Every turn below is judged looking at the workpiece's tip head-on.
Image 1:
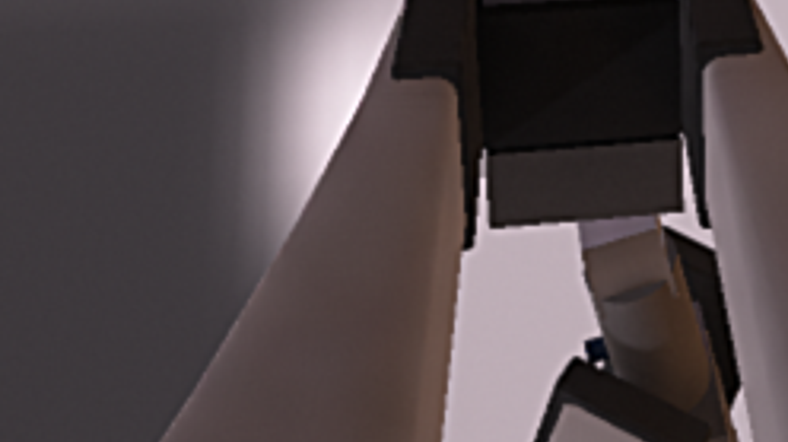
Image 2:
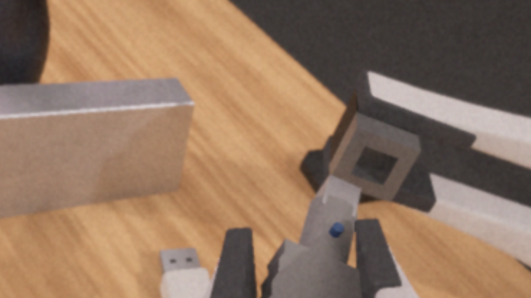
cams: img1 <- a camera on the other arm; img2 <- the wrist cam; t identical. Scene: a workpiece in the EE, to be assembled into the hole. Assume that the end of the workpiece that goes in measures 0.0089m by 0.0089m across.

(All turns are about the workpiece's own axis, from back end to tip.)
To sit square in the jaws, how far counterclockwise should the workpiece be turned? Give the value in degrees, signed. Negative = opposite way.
-25
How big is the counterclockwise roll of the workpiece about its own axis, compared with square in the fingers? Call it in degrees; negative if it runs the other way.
25
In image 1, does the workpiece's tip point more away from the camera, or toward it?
Toward
